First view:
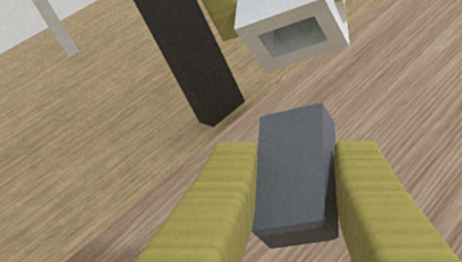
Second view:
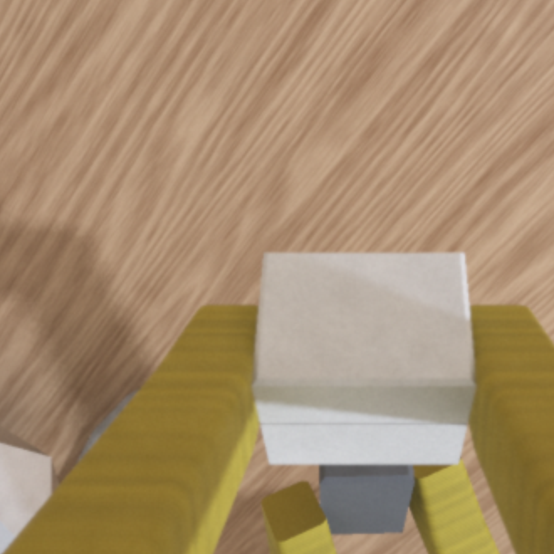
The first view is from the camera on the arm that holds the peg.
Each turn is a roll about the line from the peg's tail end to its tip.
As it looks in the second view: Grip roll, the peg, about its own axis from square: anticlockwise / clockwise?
Clockwise
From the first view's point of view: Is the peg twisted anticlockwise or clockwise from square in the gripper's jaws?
Anticlockwise
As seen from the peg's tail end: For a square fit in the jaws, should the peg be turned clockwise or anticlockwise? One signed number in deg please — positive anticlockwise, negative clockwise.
-22
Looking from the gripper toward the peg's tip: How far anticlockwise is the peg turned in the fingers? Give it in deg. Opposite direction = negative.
22
